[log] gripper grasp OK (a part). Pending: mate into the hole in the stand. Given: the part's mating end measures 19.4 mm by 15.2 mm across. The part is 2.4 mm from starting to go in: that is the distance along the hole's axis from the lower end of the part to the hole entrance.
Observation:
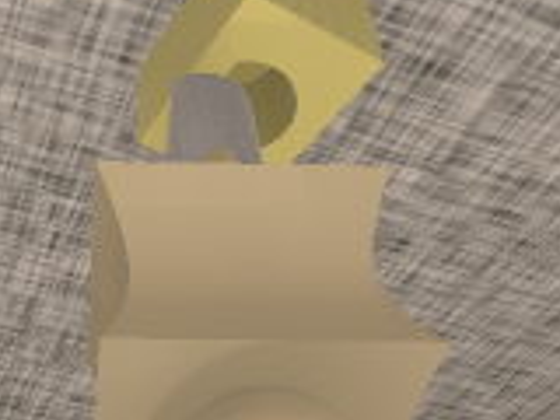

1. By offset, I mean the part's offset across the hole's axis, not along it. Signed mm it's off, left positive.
7.5 mm
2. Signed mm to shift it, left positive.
-7.5 mm
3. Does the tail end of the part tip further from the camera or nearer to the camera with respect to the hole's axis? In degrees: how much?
nearer, 1 degree
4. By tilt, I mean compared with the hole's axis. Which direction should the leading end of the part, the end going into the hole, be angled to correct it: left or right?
right
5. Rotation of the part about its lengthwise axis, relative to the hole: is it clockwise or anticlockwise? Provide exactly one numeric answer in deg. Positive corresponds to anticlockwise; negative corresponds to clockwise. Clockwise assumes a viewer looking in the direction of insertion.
26
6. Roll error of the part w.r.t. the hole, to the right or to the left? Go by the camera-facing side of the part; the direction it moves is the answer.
left
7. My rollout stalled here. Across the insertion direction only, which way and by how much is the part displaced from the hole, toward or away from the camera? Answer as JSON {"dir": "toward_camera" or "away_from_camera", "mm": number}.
{"dir": "toward_camera", "mm": 1.8}
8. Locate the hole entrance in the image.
(239, 109)
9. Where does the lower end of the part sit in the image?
(198, 115)
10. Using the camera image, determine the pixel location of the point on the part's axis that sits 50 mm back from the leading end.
(226, 317)
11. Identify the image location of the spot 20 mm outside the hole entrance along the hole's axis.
(247, 182)
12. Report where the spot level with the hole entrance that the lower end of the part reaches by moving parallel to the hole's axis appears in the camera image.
(198, 107)
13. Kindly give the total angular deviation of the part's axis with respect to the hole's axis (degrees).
3 degrees
